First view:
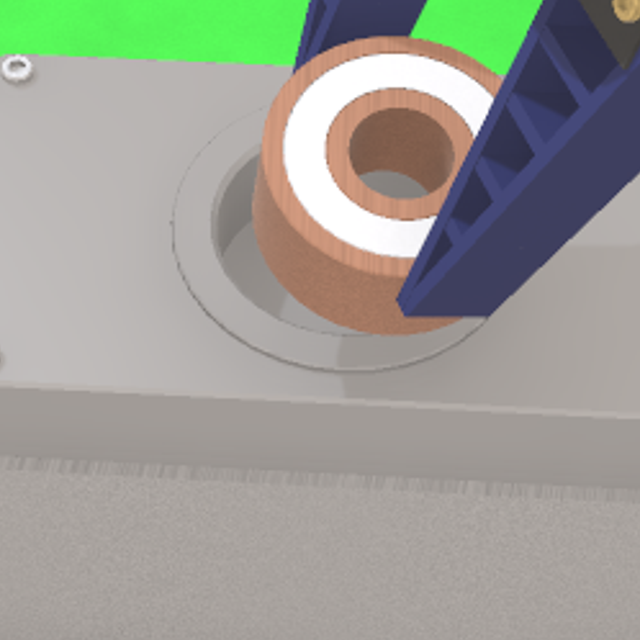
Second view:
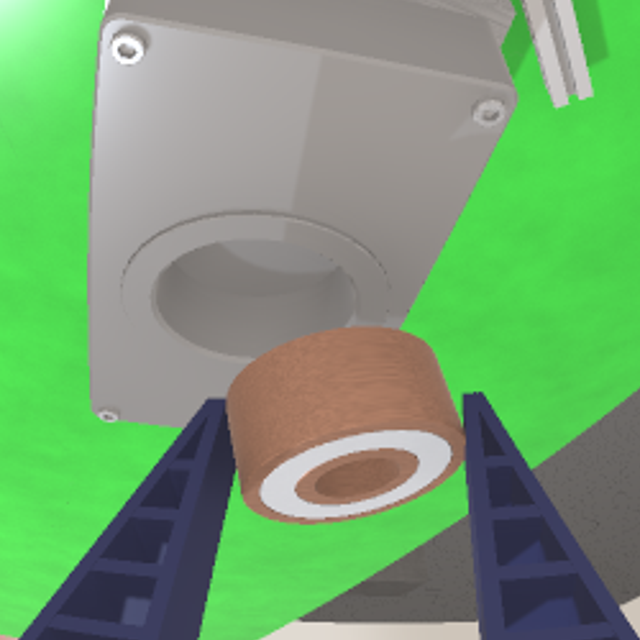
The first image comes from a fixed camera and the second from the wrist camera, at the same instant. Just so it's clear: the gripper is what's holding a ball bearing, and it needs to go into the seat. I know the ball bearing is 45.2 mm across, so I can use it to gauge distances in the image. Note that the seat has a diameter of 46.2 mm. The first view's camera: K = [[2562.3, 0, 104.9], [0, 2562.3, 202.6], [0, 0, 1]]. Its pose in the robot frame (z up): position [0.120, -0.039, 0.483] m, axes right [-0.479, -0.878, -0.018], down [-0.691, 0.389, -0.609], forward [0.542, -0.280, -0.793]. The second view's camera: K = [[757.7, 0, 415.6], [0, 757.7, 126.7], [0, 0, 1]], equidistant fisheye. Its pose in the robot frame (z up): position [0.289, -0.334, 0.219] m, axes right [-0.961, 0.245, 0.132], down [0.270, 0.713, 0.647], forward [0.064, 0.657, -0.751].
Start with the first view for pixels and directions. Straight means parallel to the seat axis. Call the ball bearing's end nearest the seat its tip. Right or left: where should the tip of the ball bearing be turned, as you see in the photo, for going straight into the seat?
right
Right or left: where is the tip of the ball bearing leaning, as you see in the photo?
left
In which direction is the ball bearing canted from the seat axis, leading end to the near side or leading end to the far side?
far side
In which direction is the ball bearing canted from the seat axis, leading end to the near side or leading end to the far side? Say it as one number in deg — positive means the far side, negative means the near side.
8
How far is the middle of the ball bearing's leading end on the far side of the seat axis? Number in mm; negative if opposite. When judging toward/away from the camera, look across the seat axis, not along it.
-15
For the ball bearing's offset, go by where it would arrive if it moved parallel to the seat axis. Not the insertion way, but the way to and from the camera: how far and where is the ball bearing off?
15 mm too close to the camera
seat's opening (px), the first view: (345, 224)
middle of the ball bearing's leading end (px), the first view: (385, 214)
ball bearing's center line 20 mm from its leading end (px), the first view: (400, 155)
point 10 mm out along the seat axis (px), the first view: (348, 190)
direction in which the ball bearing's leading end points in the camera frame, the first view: [-0.03, 0.48, 0.87]
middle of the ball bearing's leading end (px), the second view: (333, 391)
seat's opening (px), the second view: (255, 308)
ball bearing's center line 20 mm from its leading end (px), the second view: (356, 475)
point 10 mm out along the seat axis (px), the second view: (255, 344)
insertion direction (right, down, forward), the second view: [-0.13, -0.65, 0.75]
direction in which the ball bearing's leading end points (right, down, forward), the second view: [-0.28, -0.62, 0.73]
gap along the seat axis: 24 mm
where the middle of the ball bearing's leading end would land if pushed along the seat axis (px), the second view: (326, 301)
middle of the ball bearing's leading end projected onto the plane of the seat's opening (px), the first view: (376, 296)
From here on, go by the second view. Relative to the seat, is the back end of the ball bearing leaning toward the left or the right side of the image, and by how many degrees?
Toward the right side, 9 degrees
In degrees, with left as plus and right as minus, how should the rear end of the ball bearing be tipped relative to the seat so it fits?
+9°
